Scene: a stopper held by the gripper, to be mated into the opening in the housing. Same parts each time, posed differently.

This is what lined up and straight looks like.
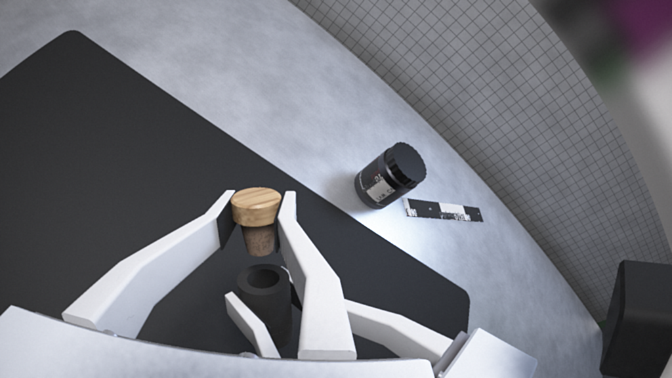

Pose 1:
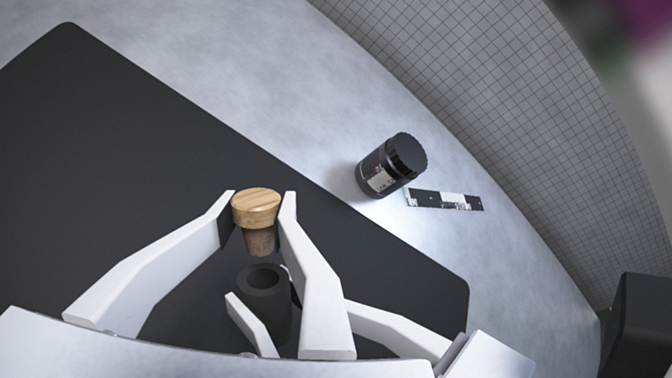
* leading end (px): (260, 249)

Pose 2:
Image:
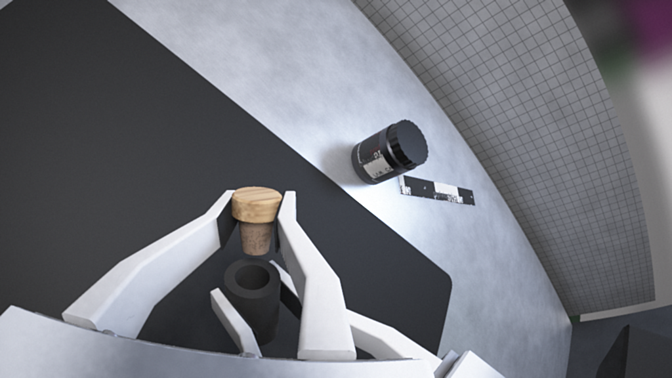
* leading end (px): (255, 249)

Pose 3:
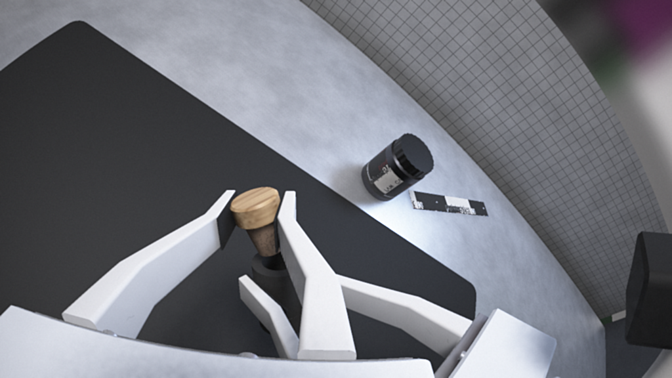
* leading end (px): (271, 248)

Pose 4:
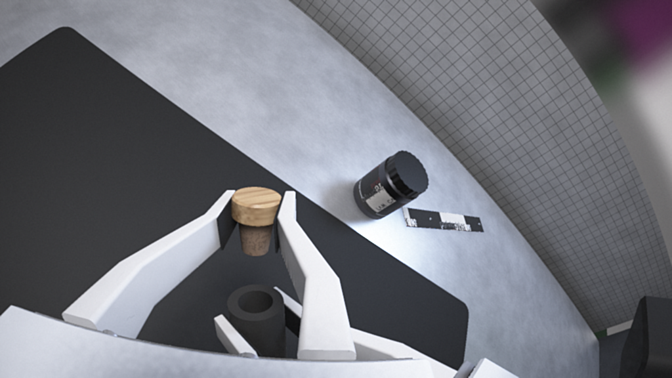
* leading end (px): (255, 248)

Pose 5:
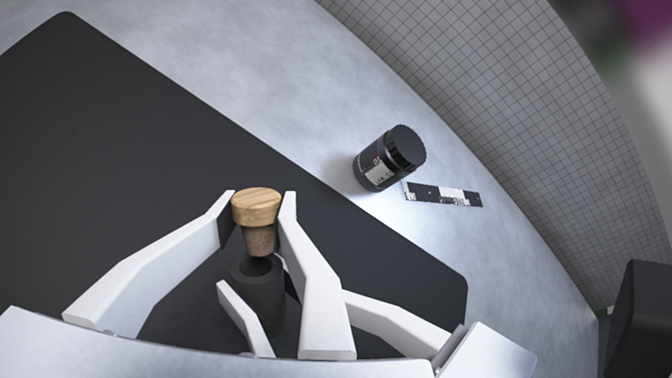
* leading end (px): (260, 249)

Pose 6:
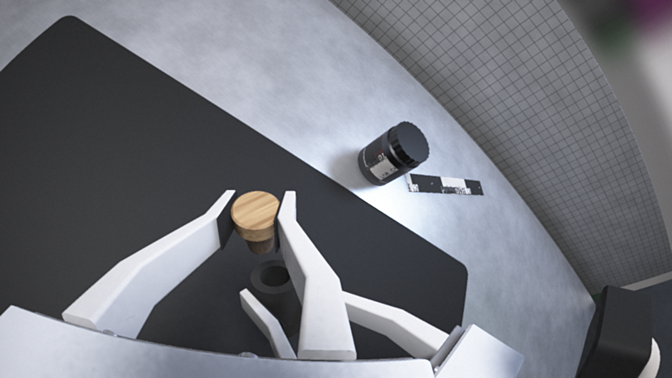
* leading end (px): (260, 244)

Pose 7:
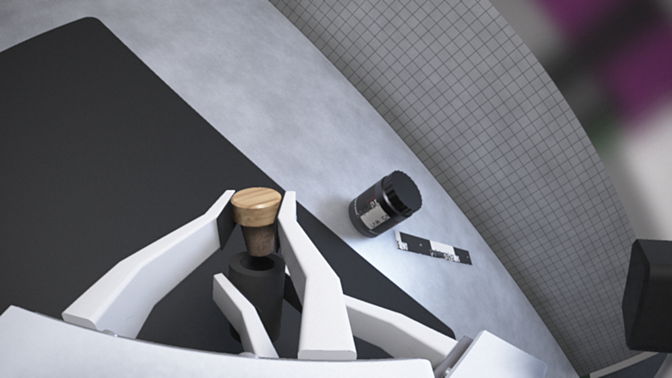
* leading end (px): (260, 249)
